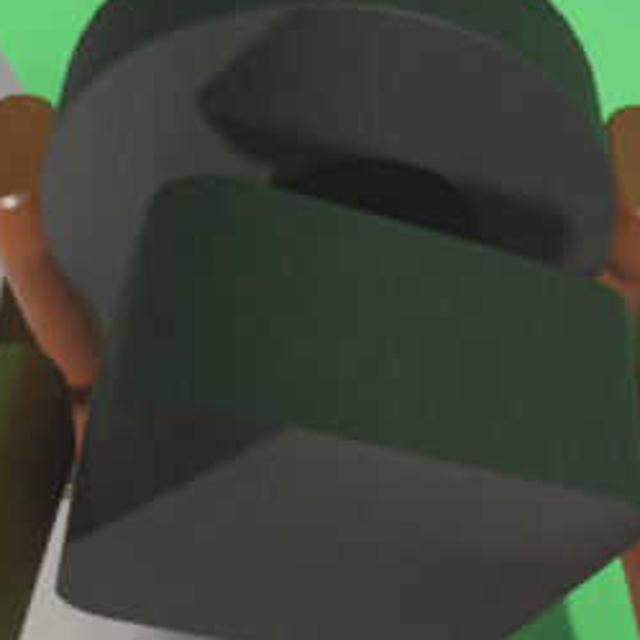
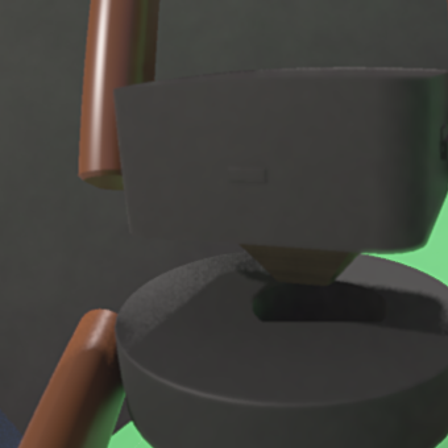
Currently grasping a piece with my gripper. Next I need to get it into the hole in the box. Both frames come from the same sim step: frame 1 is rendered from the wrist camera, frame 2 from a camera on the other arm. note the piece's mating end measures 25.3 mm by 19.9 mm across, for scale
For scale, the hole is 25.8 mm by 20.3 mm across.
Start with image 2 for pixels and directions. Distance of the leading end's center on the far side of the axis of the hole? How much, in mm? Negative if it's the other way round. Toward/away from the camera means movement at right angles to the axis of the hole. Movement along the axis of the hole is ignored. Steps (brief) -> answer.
Image 2: leading end at [306, 277], hole at [320, 304]
Image 1: leading end at [345, 261], hole at [368, 235]
Let g be the gap along the axis, d the offset away from image 2's camera, and s the offset to the right in image 2
s ≈ -2.7 mm
In image 2 it looks 5.1 mm out along the axis: 0.91 g + 0.41 d + 0.01 s = 5.1
In image 1 it looks 2.9 mm out along the axis: 0.76 g - 0.65 d + 0.03 s = 2.9
Solving: g = 5.0 mm, d = 1.3 mm
Answer: +1.3
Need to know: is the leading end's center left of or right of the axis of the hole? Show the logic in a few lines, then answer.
Leading end at [306, 277], hole at [320, 304]
Gap along the axis ≈ 5.0 mm
Pushed straight in, it lands at [306, 302]
Its miss has a component of 14.2 px left
Scale that way ≈ 5.29 px/mm
Offset = 14.2 / 5.29 = 2.7 mm
Answer: Left
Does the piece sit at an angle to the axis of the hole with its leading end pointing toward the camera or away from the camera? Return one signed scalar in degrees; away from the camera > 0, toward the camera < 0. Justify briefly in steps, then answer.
If it were straight, the piece would be seen about 68° from end-on
It's seen about 68° from end-on
Its rear end leans 68 - 68 = 0°
Answer: 0
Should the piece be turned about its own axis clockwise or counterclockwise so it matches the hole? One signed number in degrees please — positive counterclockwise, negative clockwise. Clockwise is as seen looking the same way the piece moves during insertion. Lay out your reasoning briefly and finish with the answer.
Across its leading end, its midline runs from [279, 275] to [334, 280]
Matched to the hole, that would run from [277, 278] to [335, 276]
So it's rolled about 19° clockwise
Answer: +19
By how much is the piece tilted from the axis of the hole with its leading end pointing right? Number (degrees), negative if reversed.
+2
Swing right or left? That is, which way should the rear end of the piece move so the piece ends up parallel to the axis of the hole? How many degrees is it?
Right, 2 degrees
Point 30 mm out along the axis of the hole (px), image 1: [366, 460]
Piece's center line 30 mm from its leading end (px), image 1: [328, 497]
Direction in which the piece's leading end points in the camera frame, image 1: [0.05, -0.85, 0.52]
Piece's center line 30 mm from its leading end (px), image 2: [301, 115]
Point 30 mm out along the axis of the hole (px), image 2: [322, 145]
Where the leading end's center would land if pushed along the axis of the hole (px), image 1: [346, 227]
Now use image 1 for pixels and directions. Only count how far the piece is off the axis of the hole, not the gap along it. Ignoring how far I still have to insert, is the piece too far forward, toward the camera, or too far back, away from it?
It's too far forward.
